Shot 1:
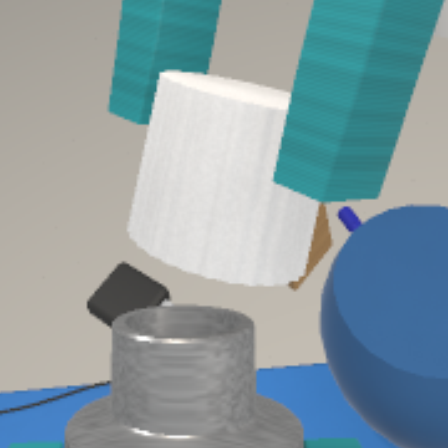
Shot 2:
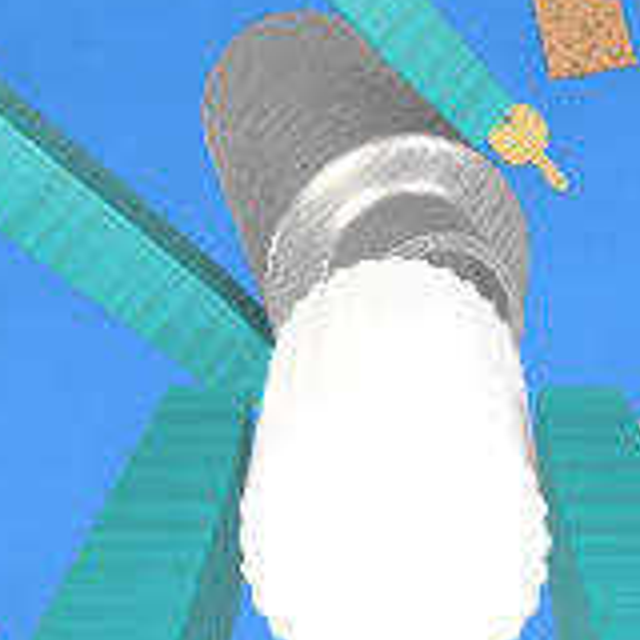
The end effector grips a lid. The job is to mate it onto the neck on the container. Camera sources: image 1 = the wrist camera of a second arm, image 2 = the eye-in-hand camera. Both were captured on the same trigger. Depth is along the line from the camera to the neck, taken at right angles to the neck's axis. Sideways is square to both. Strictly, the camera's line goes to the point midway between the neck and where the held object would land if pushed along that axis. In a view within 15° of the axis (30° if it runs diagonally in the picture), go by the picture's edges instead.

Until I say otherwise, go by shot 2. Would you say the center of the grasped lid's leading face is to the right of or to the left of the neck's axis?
left
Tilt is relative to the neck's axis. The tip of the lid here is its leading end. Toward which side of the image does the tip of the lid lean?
Right
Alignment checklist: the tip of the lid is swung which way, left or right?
right
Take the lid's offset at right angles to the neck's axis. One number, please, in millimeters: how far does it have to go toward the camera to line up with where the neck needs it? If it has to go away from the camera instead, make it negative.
-7 mm
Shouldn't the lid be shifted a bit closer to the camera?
No
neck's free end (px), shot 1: (182, 320)
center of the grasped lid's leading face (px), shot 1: (215, 246)
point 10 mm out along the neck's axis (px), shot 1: (182, 266)
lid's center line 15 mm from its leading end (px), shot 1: (232, 166)
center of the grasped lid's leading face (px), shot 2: (395, 381)
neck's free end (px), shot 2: (437, 328)
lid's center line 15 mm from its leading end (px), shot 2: (394, 454)
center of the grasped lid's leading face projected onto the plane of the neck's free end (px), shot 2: (367, 325)
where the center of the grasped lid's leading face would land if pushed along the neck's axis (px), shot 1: (217, 332)
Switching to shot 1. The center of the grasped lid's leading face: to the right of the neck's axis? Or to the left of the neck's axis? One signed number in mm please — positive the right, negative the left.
6
